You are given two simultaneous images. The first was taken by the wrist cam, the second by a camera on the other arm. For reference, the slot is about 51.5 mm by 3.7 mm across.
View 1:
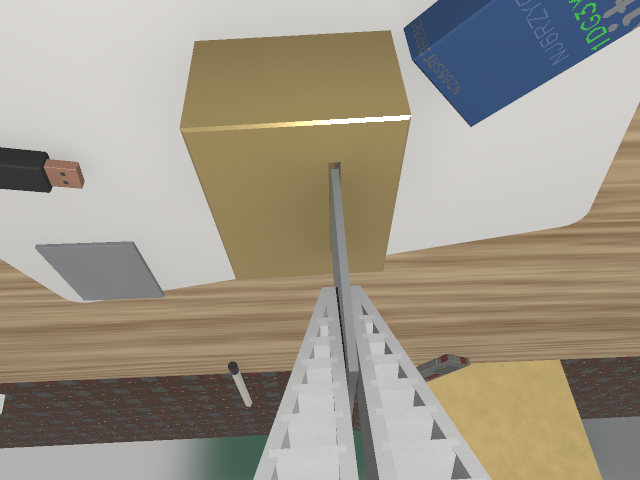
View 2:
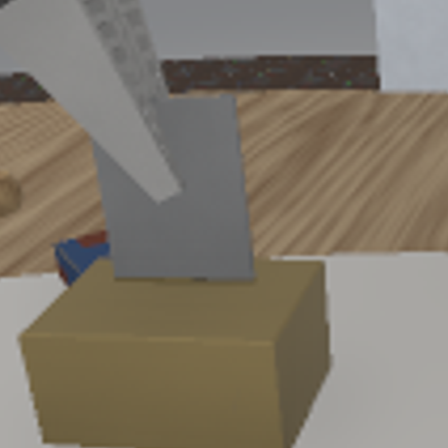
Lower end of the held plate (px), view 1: (334, 217)
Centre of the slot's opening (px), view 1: (334, 213)
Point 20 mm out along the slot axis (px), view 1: (338, 262)
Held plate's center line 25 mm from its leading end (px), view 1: (340, 280)
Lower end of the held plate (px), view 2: (183, 277)
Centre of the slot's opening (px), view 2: (183, 280)
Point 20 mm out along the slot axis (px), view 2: (175, 225)
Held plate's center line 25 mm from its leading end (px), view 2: (173, 207)
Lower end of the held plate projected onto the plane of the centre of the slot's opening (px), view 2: (184, 280)
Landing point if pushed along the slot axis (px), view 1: (334, 214)
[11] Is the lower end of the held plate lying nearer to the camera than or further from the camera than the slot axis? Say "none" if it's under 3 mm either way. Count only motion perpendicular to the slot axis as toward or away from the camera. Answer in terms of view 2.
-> none
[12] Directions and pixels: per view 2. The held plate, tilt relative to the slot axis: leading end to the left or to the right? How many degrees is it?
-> 0 deg
